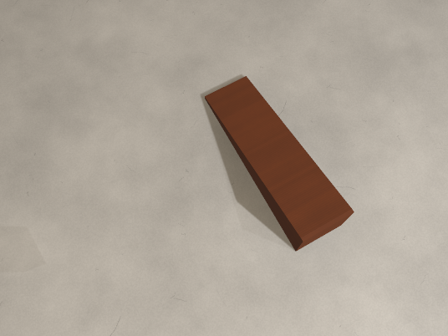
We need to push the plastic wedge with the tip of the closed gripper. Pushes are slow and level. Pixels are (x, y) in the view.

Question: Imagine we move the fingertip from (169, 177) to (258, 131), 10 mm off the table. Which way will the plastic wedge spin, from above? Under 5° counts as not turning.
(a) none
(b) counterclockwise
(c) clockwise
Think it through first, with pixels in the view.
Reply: In the view, it goes mostly right.
The center of mass is at (283, 173).
The push's line passes above the center of mass.
Pushing right, above the center of mass, turns it clockwise.
Answer: c
